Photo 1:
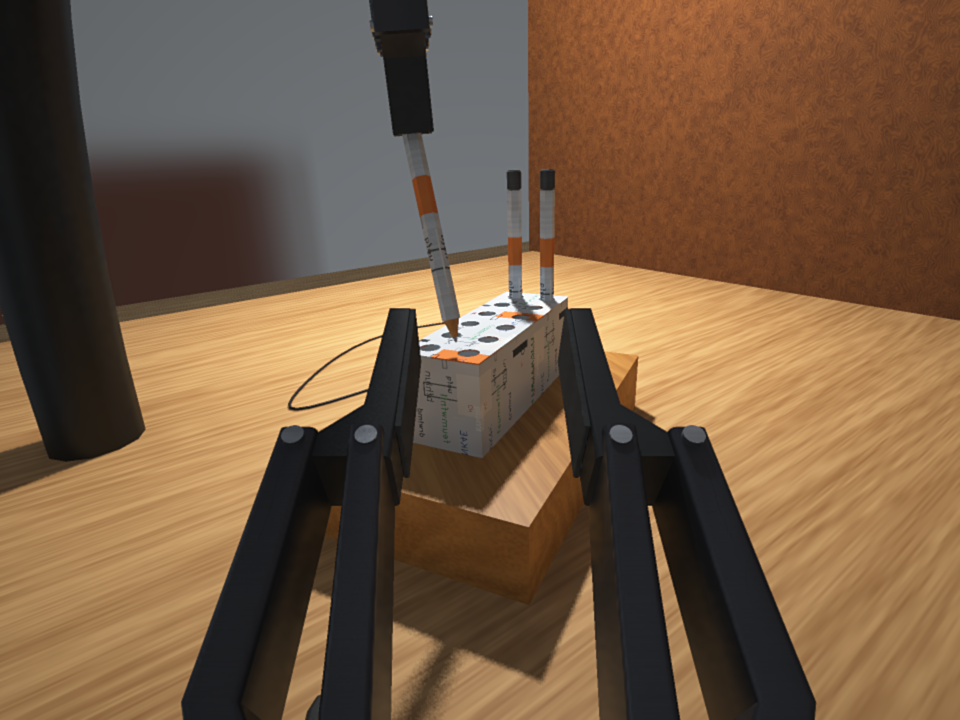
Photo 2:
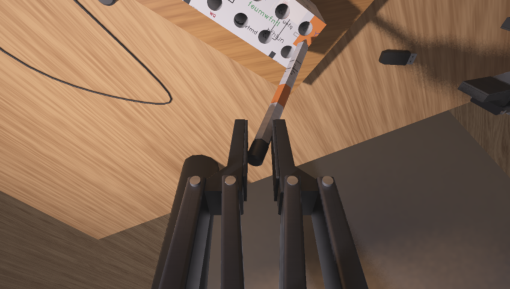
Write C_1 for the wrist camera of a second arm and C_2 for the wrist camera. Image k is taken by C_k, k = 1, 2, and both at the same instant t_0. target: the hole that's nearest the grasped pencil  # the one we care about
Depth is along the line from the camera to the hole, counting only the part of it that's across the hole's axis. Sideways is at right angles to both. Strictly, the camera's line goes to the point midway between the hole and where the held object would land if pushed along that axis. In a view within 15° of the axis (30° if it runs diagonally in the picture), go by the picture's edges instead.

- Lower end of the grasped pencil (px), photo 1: (456, 342)
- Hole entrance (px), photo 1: (468, 352)
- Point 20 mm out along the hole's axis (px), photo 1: (467, 316)
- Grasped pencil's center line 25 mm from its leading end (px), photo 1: (446, 294)
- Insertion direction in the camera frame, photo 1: [0.04, 0.94, 0.35]
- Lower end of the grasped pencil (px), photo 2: (305, 39)
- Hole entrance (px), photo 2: (305, 28)
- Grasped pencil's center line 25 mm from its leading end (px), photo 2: (298, 55)
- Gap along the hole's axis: 6.4 mm
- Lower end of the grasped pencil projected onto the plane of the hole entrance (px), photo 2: (304, 36)
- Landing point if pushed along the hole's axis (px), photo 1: (456, 354)

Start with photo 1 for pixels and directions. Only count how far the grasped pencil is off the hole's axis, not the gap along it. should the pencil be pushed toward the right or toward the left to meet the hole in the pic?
toward the right

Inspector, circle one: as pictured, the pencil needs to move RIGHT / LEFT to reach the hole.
Right

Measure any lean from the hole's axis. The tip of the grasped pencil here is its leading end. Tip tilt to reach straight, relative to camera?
19° away from the camera.

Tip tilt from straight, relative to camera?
19° toward the camera.

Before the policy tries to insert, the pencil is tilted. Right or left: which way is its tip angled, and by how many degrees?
Right, 9 degrees

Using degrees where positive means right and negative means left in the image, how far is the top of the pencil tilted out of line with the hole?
-9°
